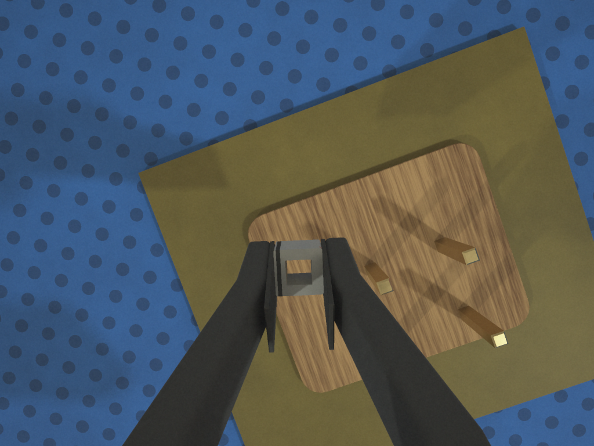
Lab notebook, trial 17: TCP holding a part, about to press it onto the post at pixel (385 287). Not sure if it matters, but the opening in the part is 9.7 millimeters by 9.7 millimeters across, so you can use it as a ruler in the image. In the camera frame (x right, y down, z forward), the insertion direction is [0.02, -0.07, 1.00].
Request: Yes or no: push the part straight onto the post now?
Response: No. Swing the part's back end 6° toward the top of the picture, pivoting on its leading end. Roll it 18° anticlockwise, as seen from its back end. Move the part 39.8 mm to the right and 15.8 mm toward the bottom of the picture. Then push it straight on.
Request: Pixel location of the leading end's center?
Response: (298, 261)
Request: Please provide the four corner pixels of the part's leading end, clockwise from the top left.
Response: (275, 241), (320, 239), (321, 281), (277, 283)
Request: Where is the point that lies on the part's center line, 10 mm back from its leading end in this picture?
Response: (298, 269)
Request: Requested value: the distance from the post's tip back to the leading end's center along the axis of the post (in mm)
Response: 21.2 mm
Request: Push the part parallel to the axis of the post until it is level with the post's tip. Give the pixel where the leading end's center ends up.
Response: (300, 253)
